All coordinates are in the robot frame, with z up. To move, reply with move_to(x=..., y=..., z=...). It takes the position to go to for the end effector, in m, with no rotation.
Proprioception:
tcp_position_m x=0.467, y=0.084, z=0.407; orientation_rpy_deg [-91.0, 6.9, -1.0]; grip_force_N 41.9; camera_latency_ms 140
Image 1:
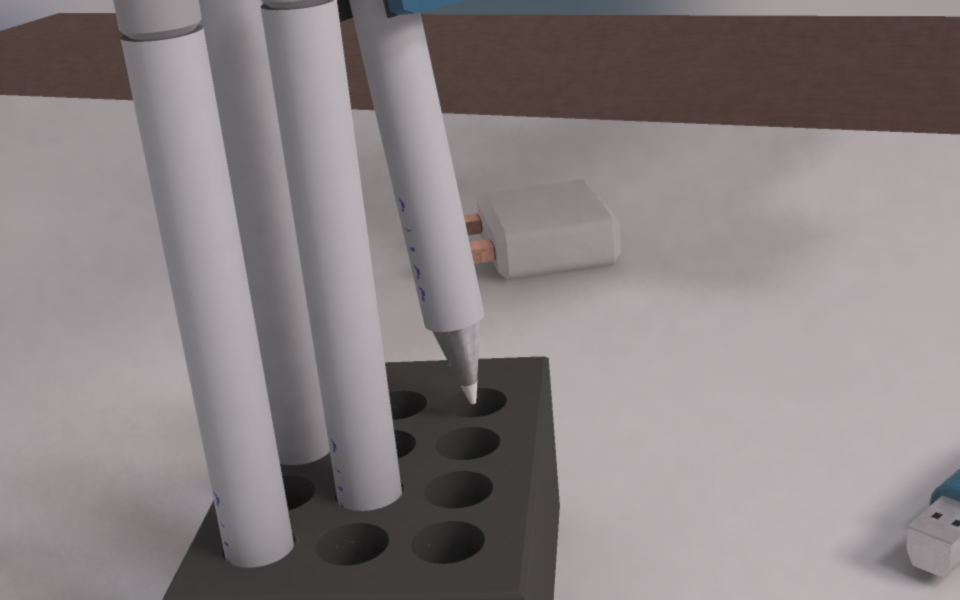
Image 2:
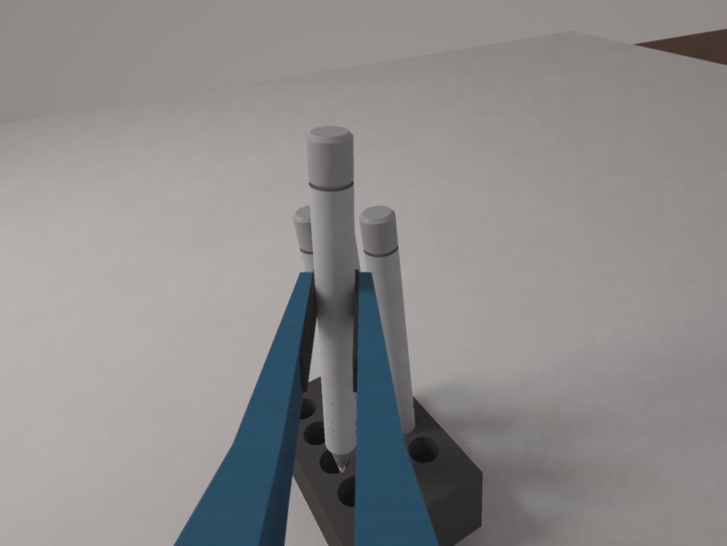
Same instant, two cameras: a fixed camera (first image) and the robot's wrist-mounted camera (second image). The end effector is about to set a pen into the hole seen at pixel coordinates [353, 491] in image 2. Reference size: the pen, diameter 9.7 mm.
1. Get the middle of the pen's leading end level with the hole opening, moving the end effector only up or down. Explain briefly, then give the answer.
Now at x=0.467, y=0.084, z=0.407
Move by x=0.000, y=0.000, z=-0.003
x: 0.467 + 0.000 = 0.467
y: 0.084 + 0.000 = 0.084
z: 0.407 - 0.003 = 0.404
So: move_to(x=0.467, y=0.084, z=0.404)
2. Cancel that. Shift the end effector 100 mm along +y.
move_to(x=0.467, y=0.184, z=0.407)
